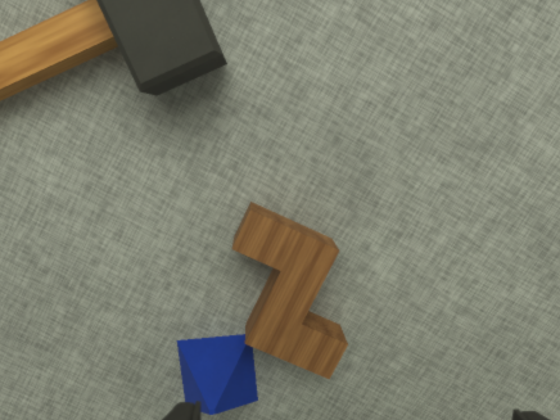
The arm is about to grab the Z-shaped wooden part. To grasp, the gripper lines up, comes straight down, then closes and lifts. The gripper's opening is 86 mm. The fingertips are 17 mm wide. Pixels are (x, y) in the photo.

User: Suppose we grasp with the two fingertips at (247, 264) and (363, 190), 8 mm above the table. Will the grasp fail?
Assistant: No
